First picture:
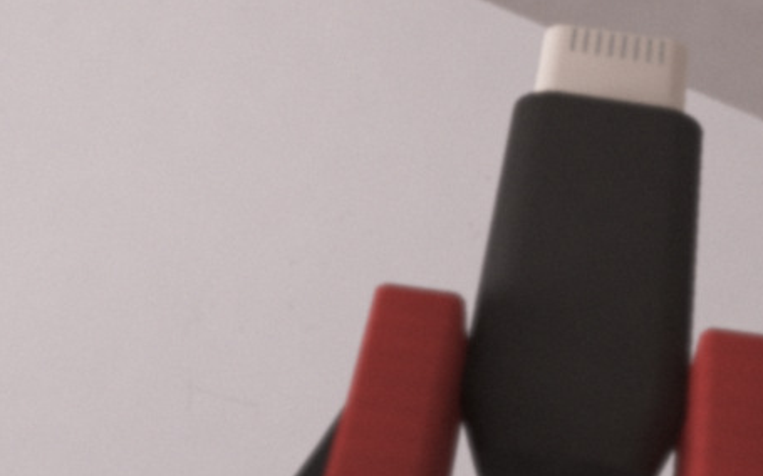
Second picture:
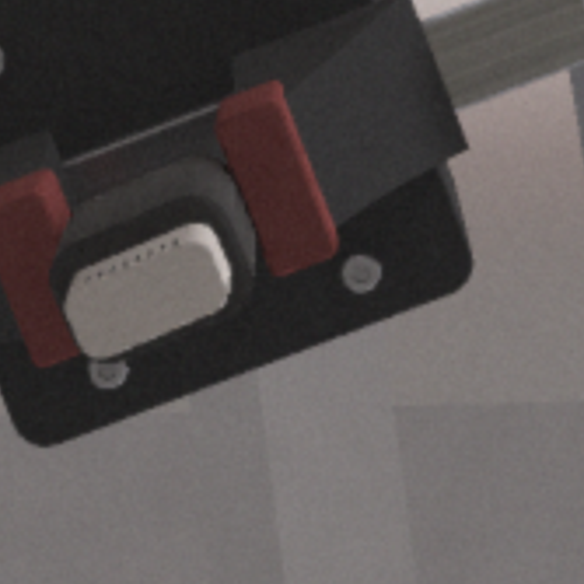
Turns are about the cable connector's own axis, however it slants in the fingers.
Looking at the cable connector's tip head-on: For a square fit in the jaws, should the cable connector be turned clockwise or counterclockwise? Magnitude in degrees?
clockwise, 2°
